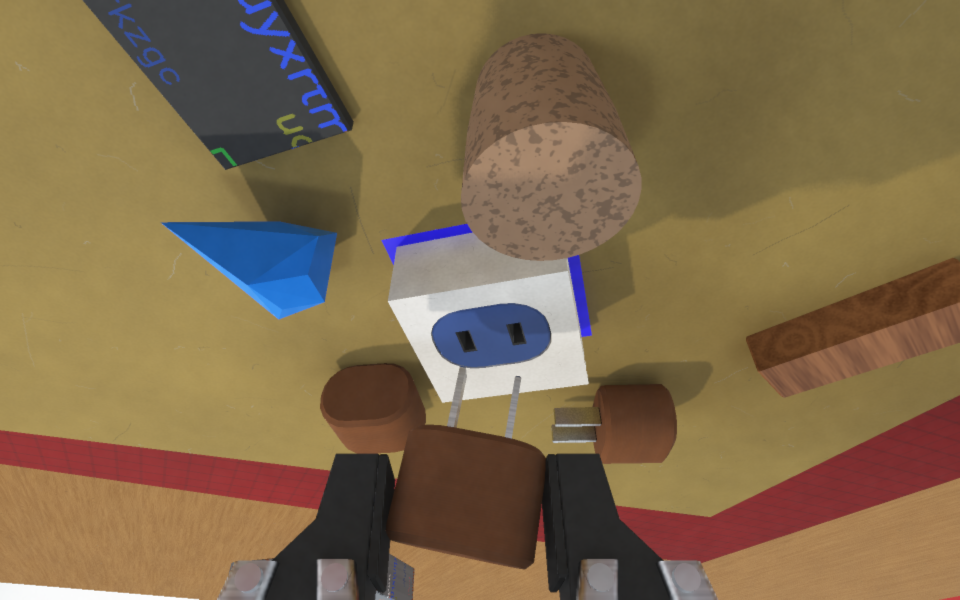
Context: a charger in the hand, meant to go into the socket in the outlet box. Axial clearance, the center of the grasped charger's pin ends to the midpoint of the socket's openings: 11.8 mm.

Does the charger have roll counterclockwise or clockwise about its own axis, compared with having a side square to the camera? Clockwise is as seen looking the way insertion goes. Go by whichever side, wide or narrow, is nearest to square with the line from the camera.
counterclockwise
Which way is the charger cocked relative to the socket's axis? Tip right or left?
right
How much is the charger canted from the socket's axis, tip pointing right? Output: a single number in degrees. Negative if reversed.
10
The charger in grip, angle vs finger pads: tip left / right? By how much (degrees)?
right, 11 degrees
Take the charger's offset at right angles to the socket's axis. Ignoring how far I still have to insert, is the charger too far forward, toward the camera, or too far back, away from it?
It's too far forward.
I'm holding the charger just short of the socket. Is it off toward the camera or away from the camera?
It's off toward the camera.
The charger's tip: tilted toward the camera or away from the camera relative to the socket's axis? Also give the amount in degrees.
toward, 16 degrees
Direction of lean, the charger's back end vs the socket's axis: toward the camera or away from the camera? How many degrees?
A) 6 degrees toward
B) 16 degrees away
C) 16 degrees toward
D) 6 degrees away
B
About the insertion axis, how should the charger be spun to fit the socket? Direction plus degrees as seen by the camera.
CCW 15°
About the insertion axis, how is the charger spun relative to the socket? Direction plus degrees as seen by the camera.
CW 15°
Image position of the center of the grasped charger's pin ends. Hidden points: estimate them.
(490, 375)
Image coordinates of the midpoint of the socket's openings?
(491, 338)
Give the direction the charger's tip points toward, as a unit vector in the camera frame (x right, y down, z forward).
[0.19, -0.88, 0.44]
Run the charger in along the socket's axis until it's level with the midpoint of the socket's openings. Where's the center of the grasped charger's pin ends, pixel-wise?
(490, 335)
